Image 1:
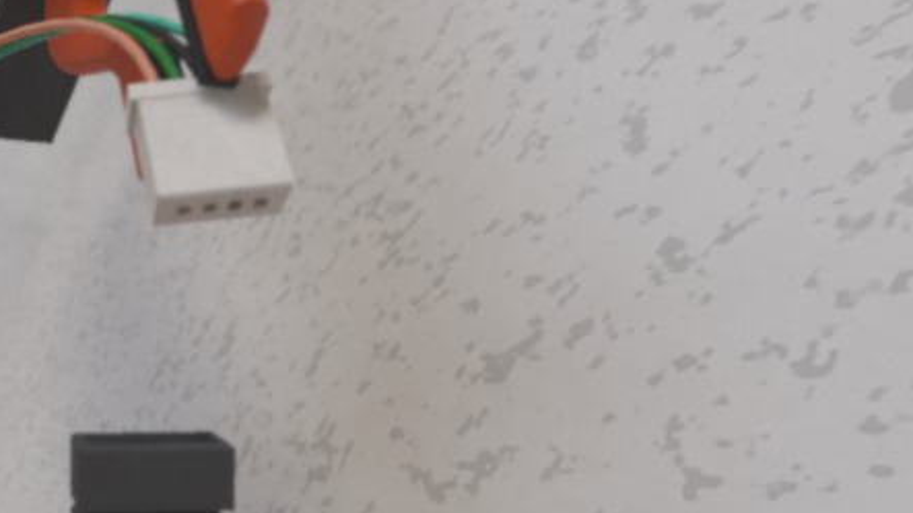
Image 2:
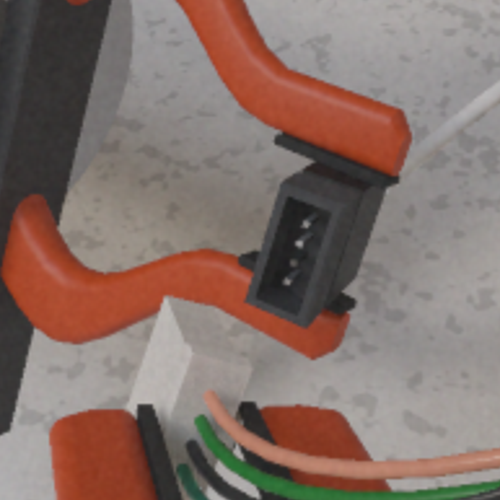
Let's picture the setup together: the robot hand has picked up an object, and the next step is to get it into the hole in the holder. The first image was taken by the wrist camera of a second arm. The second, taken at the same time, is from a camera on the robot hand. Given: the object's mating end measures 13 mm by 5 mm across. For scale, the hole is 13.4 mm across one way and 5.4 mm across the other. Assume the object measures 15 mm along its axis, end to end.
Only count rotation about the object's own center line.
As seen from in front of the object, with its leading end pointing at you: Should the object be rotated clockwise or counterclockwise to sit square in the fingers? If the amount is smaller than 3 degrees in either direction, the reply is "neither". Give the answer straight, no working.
clockwise
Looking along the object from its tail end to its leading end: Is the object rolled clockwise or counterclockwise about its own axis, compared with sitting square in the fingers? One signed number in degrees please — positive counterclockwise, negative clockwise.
-16.4
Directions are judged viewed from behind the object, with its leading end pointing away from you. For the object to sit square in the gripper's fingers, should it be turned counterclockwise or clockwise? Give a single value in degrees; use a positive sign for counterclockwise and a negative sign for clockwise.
16.4
